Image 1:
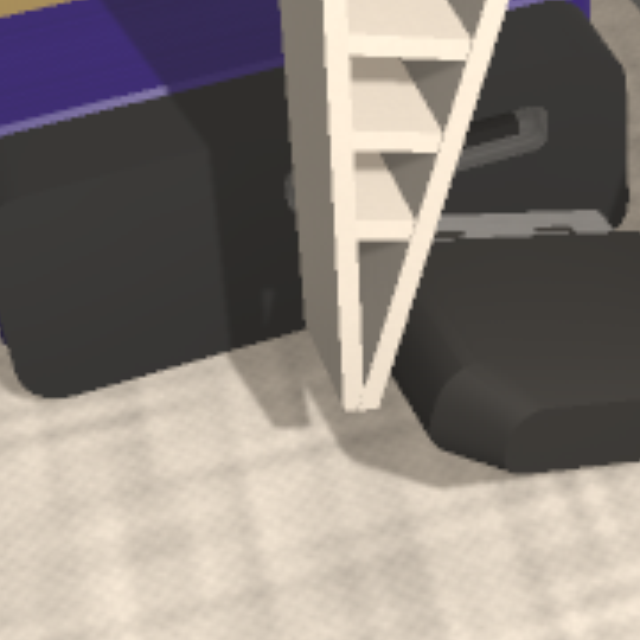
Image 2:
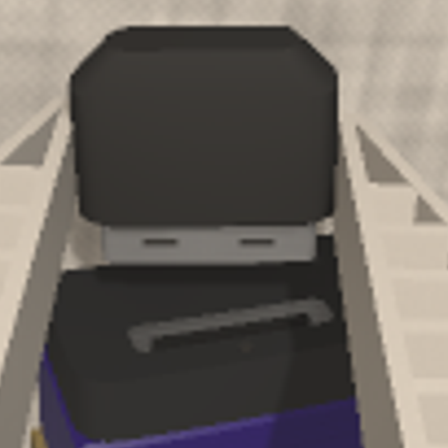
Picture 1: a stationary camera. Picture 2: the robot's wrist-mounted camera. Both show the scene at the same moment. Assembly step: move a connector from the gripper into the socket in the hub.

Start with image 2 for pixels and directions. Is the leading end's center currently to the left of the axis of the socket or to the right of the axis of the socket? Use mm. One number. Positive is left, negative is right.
4.0
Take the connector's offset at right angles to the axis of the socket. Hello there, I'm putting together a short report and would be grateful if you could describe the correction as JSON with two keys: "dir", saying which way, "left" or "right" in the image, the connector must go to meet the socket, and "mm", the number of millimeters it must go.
{"dir": "right", "mm": 4.0}
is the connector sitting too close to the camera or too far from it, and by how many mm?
too far from the camera, 2.4 mm
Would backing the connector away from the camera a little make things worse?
Yes
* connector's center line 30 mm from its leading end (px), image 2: (203, 67)
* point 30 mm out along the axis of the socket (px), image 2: (243, 148)
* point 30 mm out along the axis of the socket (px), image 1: (512, 324)
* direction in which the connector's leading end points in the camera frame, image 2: [-0.02, 0.93, 0.38]
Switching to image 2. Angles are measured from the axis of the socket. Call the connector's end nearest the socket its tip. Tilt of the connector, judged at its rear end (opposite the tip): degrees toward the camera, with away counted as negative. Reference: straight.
2°
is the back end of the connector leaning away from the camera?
no
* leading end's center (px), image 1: (479, 235)
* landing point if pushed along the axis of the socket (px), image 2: (206, 314)
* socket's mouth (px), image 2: (232, 324)
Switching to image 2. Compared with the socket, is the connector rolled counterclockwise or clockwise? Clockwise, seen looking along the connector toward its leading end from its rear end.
clockwise
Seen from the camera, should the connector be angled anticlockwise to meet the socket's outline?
Yes
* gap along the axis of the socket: 11.3 mm
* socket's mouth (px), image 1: (419, 158)
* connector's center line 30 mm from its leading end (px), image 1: (600, 405)
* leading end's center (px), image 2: (209, 252)
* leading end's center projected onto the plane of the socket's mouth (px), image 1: (445, 177)
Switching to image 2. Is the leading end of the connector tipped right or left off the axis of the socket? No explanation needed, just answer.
right
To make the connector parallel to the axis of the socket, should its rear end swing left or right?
right
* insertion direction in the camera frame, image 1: [-0.40, -0.59, 0.70]
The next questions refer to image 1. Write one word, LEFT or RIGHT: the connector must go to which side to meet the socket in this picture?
LEFT
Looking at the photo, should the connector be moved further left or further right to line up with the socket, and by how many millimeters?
Further left, 1.6 mm
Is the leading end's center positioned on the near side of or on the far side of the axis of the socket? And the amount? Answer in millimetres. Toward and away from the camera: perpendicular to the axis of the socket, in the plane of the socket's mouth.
far side, 4.4 mm
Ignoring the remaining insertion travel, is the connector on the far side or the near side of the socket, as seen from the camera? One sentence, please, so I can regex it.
It is on the far side.
